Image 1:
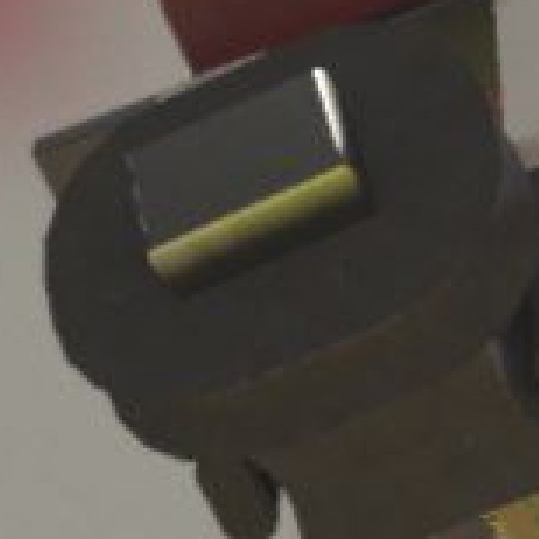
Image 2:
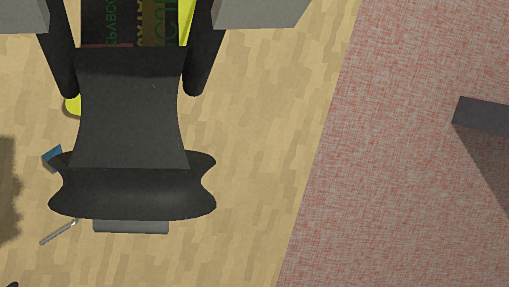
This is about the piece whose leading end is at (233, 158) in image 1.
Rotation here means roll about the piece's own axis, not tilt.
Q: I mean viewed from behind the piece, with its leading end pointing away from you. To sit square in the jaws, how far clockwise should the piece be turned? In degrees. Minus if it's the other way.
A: -4
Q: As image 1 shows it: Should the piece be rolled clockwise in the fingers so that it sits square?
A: yes
